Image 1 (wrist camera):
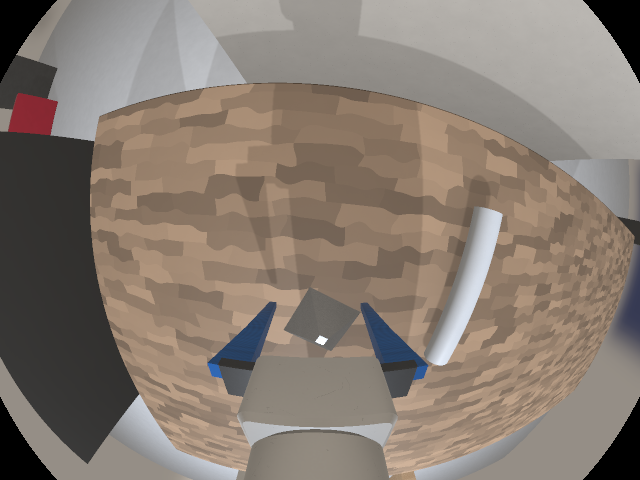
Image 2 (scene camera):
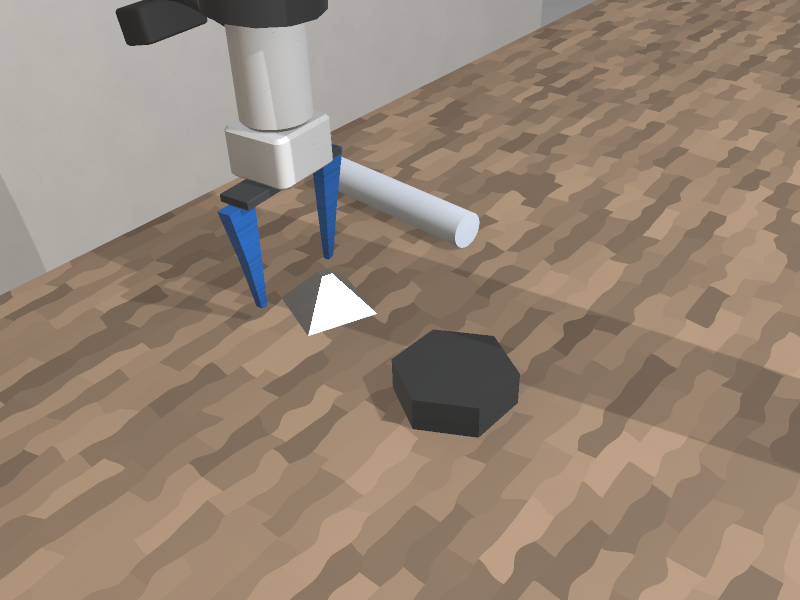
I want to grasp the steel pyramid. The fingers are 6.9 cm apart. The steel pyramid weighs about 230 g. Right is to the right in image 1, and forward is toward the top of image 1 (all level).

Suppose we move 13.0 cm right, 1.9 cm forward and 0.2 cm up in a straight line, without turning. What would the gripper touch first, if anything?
The rod
